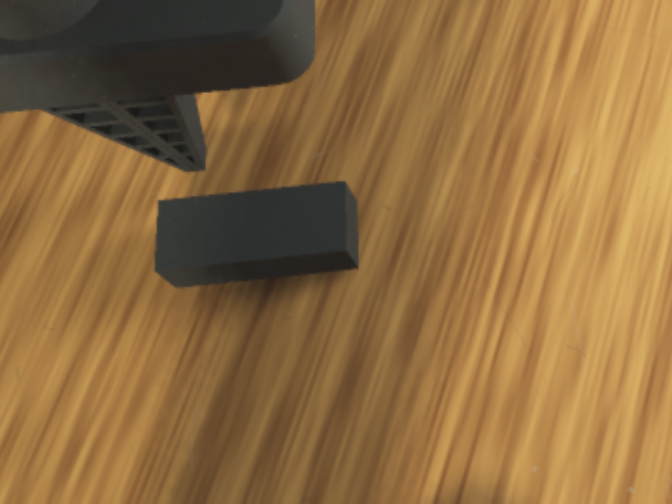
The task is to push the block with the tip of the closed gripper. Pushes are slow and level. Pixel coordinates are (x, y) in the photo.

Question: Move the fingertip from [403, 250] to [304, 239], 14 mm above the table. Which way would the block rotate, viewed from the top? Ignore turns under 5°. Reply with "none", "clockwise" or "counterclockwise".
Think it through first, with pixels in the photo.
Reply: In the photo, it goes mostly left.
The center of mass is at [259, 234].
The push's line passes through the center of mass.
Pushing left, through the center of mass, slides it with almost no turn.
Answer: none
